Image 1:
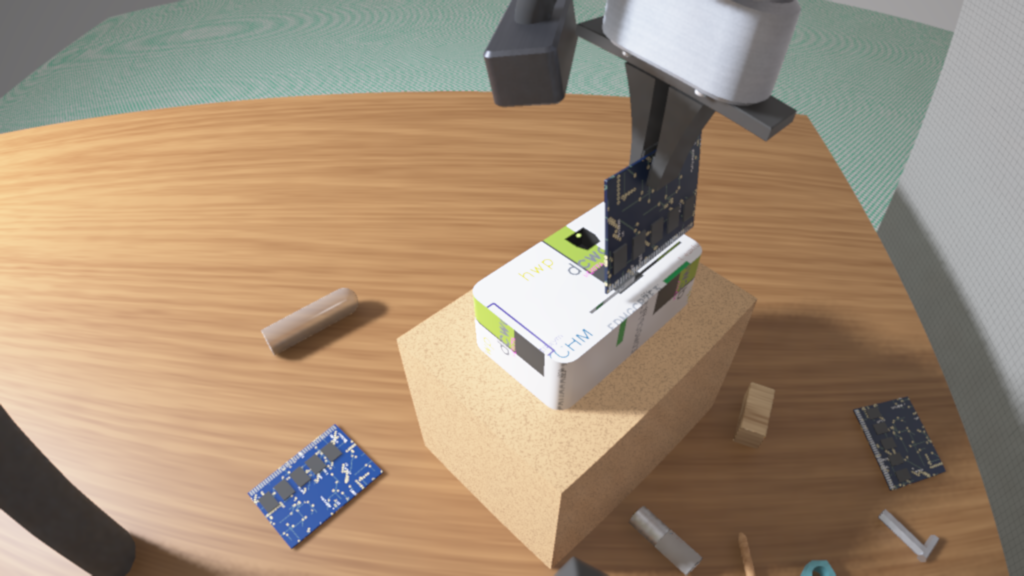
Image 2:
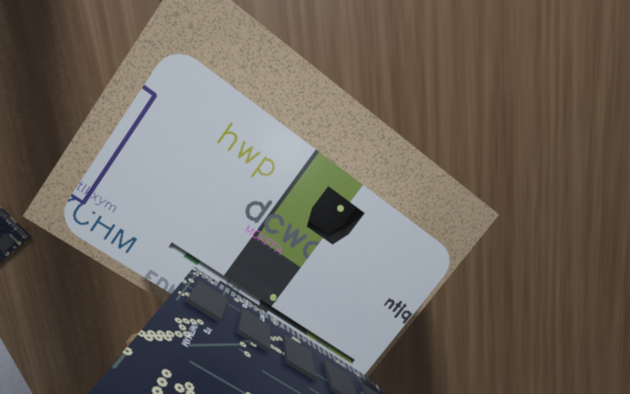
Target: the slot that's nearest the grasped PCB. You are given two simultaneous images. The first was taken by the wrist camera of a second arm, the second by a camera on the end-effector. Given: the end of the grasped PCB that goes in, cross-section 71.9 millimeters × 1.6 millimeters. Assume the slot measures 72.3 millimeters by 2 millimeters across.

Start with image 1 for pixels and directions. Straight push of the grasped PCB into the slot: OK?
Not yet. Swing the grasped PCB's rear end 6° right and 4° to the near side, pivoting on its leading end. Shift the grasped PCB 4.9 mm left and 8.5 mm to the near side. Then push it straight in.
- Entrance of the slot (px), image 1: (639, 274)
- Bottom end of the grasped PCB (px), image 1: (652, 257)
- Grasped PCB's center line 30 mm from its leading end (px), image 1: (655, 206)
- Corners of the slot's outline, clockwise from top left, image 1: (590, 310), (677, 241), (680, 243), (593, 313)
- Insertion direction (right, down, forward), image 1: [0.01, 0.70, 0.72]
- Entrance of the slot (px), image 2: (266, 306)
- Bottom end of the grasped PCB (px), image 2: (290, 330)
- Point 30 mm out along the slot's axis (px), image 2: (256, 371)
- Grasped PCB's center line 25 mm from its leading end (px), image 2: (299, 382)
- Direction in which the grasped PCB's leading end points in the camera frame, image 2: [-0.14, -0.06, 0.99]
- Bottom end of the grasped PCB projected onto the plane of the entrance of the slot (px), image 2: (290, 322)
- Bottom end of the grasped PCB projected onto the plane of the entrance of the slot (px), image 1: (651, 265)
